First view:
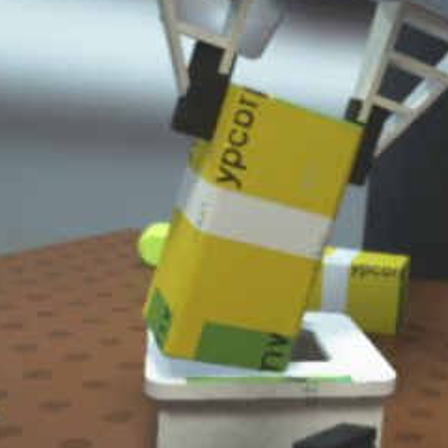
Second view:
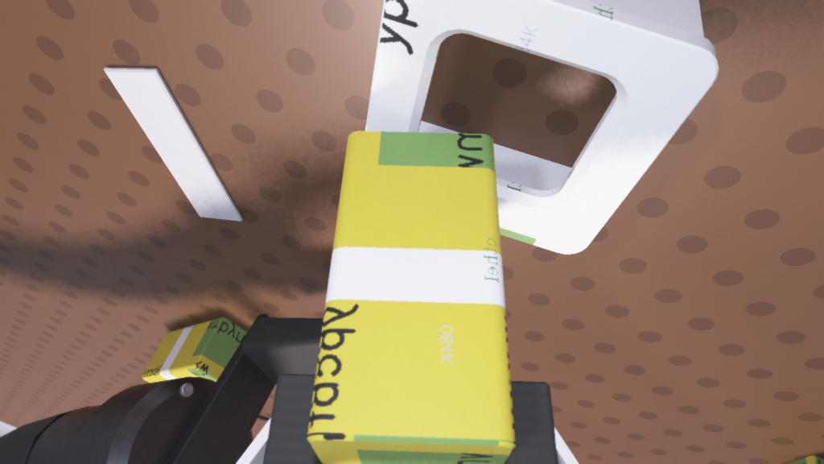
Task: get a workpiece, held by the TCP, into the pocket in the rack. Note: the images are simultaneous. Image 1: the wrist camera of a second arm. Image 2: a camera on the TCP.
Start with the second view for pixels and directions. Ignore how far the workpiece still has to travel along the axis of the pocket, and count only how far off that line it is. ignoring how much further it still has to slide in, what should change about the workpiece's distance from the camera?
make it closer
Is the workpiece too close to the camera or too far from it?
Too far
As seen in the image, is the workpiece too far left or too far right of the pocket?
Too far left
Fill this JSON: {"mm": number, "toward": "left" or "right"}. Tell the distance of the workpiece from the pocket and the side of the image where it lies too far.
{"mm": 15, "toward": "left"}
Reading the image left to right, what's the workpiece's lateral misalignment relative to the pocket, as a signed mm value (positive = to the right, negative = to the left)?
-15 mm
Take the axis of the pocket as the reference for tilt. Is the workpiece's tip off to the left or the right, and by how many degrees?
The left, 12.8°
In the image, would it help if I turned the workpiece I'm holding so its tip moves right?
Yes
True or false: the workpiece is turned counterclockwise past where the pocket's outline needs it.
True
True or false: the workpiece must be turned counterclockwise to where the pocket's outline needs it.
False
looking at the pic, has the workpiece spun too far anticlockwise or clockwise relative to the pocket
anticlockwise
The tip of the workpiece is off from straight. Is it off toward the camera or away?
toward
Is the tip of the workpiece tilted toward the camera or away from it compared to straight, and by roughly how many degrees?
Toward the camera, 2.1°
